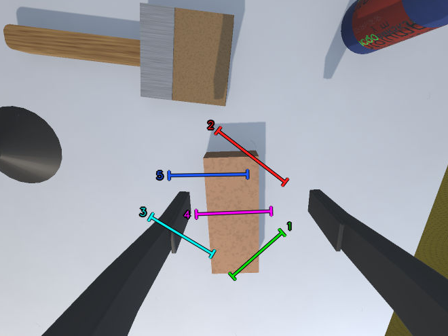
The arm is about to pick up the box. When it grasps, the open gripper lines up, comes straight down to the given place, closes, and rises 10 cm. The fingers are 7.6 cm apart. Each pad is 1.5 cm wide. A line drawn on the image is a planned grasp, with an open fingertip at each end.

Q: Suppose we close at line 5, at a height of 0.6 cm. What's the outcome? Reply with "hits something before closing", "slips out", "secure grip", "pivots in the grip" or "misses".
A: hits something before closing
